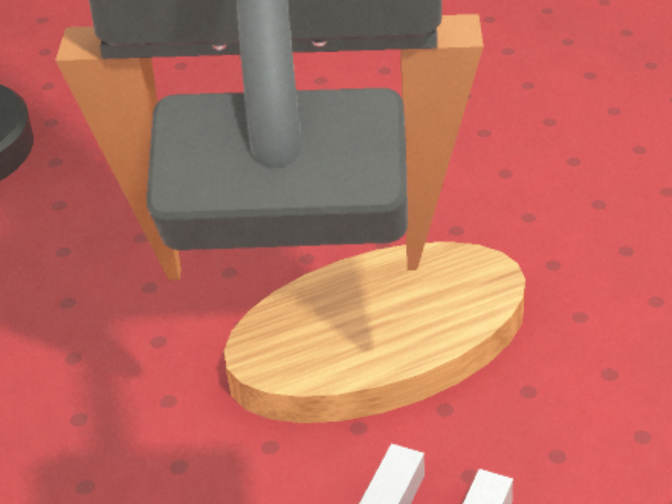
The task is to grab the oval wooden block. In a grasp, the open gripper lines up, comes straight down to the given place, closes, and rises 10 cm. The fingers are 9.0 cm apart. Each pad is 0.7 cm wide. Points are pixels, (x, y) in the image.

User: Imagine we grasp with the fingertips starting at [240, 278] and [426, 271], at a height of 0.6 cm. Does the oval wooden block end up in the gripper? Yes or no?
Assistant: No
